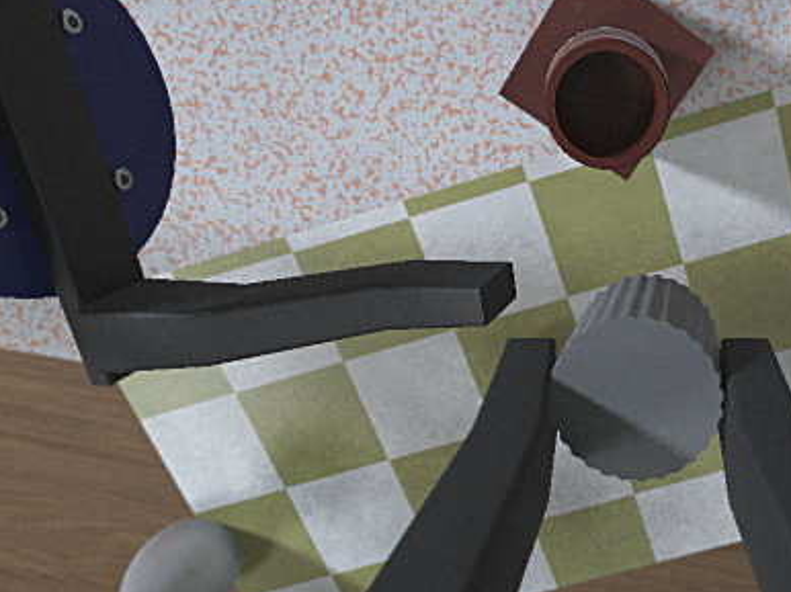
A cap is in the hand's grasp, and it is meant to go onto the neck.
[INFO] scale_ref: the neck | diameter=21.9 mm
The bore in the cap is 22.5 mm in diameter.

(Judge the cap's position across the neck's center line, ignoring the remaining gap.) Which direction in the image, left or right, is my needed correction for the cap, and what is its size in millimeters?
Left, 6.9 mm
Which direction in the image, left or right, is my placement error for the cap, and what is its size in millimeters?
Right, 6.9 mm
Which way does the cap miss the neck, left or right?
right
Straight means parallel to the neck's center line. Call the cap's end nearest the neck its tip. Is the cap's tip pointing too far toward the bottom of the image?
Yes
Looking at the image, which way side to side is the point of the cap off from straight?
Right
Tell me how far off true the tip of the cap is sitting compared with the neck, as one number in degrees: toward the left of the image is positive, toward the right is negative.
-6°
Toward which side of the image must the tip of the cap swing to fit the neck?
Left
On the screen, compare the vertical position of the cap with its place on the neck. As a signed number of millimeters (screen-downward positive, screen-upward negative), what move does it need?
-41.8 mm
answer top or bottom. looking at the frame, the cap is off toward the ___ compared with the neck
bottom
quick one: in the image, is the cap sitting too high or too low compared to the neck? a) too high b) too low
b
